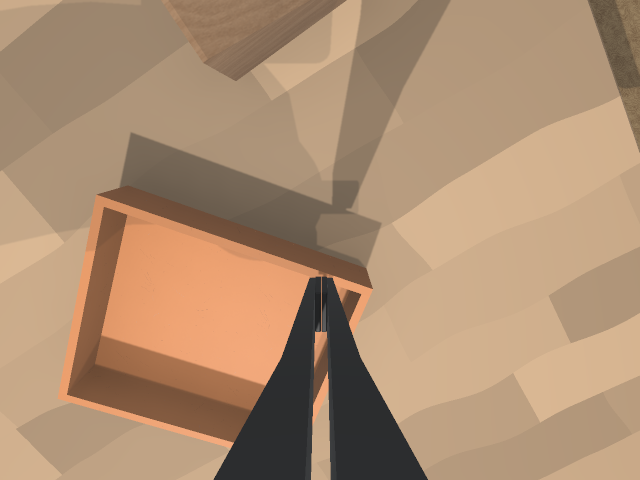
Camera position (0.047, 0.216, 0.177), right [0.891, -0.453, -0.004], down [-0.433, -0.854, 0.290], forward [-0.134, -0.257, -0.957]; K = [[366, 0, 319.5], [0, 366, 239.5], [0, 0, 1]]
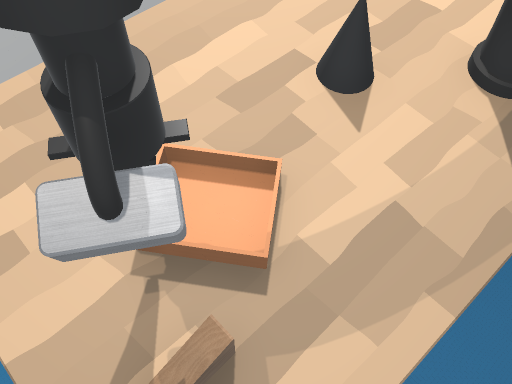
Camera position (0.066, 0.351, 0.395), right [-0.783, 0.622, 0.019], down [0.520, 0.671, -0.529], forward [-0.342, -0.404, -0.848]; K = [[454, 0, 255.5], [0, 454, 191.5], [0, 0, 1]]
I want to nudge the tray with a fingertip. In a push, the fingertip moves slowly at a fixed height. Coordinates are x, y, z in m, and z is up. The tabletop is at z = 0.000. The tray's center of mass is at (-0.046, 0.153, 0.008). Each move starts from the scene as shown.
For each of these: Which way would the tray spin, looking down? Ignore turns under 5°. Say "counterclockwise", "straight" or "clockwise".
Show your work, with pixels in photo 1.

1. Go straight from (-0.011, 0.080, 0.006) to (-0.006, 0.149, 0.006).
Center of mass: (217, 327)
Path: (338, 402) to (289, 300)
Looking along the push, its line passes 0.040 m right of the center of mass.
Pushing on the right turns it counterclockwise.
Answer: counterclockwise

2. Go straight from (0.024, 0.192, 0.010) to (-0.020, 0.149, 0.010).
Center of mass: (217, 327)
Path: (302, 201) to (264, 313)
Looking along the push, its line passes 0.021 m left of the center of mass.
Pushing on the left turns it clockwise.
Answer: clockwise
